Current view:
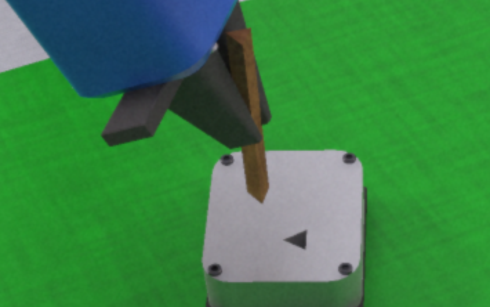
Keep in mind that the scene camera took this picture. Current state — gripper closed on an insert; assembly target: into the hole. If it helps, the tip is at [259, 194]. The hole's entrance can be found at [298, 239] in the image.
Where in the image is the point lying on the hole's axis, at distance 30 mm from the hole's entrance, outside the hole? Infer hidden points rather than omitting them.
[293, 185]
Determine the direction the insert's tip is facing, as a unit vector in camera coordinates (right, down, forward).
[0.03, 0.61, 0.79]
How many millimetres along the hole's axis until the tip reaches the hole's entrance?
26.5 mm
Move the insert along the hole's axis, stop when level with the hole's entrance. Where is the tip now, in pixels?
[265, 241]
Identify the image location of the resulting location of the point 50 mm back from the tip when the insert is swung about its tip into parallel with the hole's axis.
[247, 96]
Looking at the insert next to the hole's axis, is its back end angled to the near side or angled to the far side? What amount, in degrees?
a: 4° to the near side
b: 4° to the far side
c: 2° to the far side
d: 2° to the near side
a
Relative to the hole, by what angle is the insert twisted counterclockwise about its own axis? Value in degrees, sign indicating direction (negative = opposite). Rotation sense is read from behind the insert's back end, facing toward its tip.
-15
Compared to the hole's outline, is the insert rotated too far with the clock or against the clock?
with
